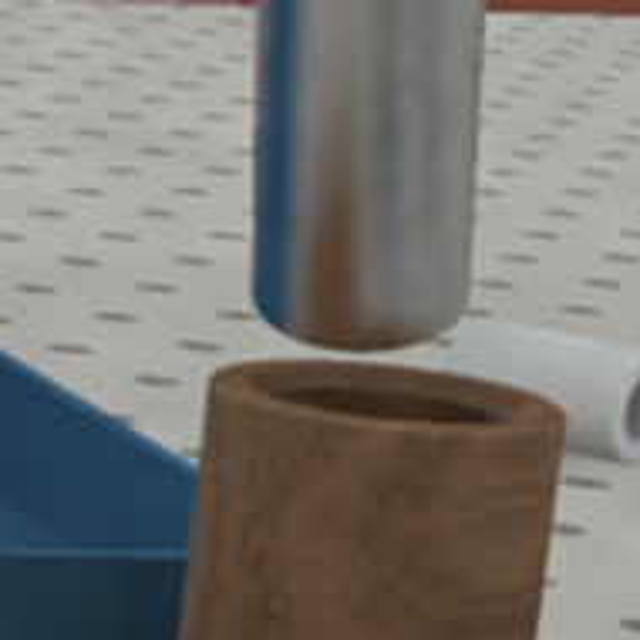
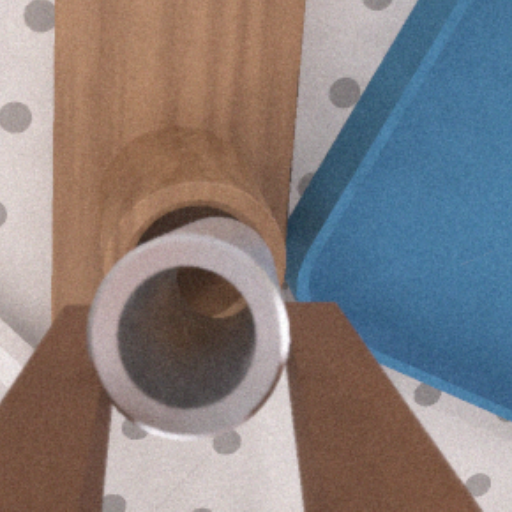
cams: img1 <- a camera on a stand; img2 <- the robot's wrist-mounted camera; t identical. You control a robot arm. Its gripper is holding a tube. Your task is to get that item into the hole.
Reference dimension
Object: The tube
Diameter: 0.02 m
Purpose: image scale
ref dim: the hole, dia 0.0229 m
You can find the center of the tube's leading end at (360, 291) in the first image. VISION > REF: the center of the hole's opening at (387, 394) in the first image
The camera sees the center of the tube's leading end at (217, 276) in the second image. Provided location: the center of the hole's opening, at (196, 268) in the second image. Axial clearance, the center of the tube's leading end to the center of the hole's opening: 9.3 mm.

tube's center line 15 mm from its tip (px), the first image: (365, 149)
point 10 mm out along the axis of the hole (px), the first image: (401, 286)
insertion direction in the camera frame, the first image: [-0.09, 0.94, 0.32]
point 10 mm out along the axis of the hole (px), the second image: (204, 294)
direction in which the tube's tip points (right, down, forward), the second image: [0.07, 0.11, 0.99]
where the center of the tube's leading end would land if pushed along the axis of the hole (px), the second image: (209, 252)
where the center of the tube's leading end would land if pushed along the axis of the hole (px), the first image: (348, 391)

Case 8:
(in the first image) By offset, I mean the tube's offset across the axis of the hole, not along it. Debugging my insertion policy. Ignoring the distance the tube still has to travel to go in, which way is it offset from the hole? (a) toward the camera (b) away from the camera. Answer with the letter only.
a

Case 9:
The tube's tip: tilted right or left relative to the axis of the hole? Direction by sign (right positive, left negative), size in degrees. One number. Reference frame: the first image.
4

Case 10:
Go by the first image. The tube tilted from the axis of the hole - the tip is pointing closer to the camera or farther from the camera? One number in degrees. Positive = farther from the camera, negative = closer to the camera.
25
